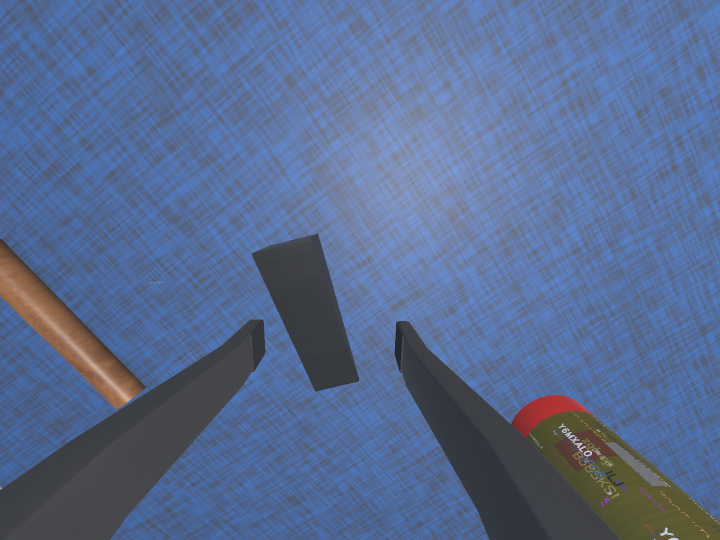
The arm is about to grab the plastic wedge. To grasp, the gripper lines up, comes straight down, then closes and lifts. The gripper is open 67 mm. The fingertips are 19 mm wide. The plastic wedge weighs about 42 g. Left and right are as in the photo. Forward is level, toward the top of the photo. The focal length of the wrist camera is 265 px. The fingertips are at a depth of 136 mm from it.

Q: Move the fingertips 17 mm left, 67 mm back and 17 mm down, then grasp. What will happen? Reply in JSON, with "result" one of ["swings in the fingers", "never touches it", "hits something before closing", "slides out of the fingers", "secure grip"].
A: {"result": "never touches it"}

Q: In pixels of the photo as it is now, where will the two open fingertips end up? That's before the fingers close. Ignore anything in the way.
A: [254, 422] and [361, 422]

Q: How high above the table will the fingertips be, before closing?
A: 13 mm

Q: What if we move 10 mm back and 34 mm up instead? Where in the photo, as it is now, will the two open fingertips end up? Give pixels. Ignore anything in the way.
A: [238, 399] and [408, 399]

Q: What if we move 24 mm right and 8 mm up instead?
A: [309, 343] and [446, 344]

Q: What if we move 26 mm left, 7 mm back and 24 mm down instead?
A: [234, 329] and [345, 330]

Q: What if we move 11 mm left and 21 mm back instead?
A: [246, 372] and [373, 373]
